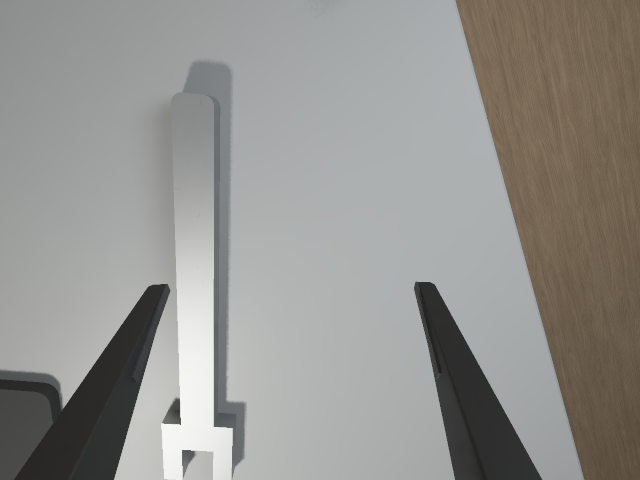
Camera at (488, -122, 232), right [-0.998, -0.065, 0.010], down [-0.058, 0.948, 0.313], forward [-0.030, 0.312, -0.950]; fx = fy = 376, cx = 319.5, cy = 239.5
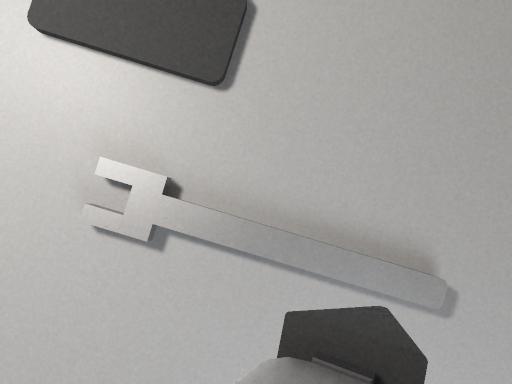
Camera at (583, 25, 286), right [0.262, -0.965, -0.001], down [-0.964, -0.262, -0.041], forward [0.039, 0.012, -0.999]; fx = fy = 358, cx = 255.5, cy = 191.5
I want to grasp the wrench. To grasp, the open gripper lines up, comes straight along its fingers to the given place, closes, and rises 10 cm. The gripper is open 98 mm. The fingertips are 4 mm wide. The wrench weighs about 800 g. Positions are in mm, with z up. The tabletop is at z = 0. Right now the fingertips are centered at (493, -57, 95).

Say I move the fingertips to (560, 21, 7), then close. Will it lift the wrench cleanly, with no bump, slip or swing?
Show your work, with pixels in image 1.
Open fingertips: (124, 330) and (268, 329)
Their height above the table: 7 mm
Way in: clear.
The fingers overlap it by 9 mm from their tips.
Width at the pads: 24 mm
Once gripped, the pads press on it about 5° from head-on.
Weight: about 800 g
Center of mass: (198, 333)
The pads can hold that.
Answer: Yes.
